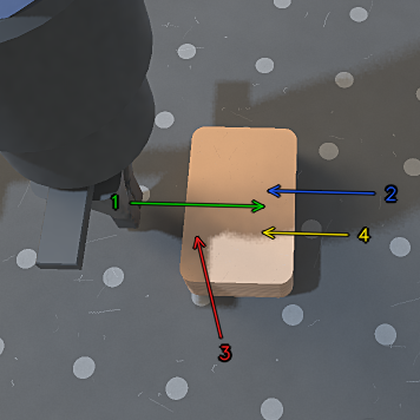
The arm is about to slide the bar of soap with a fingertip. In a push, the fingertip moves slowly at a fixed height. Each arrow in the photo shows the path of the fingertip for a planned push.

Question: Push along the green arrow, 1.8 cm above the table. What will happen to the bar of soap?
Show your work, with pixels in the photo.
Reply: The push goes from (131, 203) to (262, 206).
In the photo, it goes mostly right.
The center of mass is at (242, 211). Projected to the push's height, it's at (241, 205).
The push's line passes through the center of mass.
Pushing right, through the center of mass, slides it with almost no turn.
Answer: It slides along with almost no turn.
